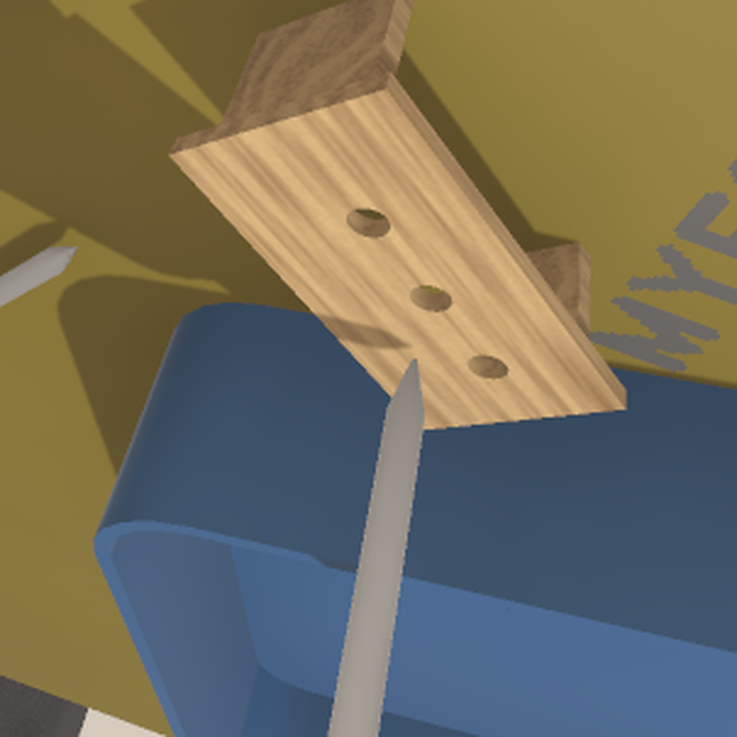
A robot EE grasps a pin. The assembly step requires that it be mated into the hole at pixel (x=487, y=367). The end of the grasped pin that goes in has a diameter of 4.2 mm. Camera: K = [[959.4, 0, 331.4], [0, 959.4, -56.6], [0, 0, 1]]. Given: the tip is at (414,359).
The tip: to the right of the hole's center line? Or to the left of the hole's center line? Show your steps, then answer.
Tip at (414,359), hole at (487,367)
Gap along the axis ≈ 1.4 mm
Pushed straight in, it lands at (416,348)
Its miss has a component of 73.2 px left
Scale that way ≈ 8.97 px/mm
Offset = 73.2 / 8.97 = 8.2 mm
Final answer: Left
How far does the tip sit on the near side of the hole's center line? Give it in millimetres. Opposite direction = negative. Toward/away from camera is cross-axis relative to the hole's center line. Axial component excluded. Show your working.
Tip at (414,359), hole at (487,367)
Gap along the axis ≈ 1.4 mm
Pushed straight in, it lands at (416,348)
Its miss has a component of 4.4 px to the near side
Scale that way ≈ 4.83 px/mm
Offset = 4.4 / 4.83 = 0.9 mm
Final answer: 0.9
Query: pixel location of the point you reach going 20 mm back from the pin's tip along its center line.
(383,550)
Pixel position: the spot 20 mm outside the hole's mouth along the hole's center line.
(468,559)
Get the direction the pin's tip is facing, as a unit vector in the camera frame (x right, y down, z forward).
[0.22, -0.58, 0.78]
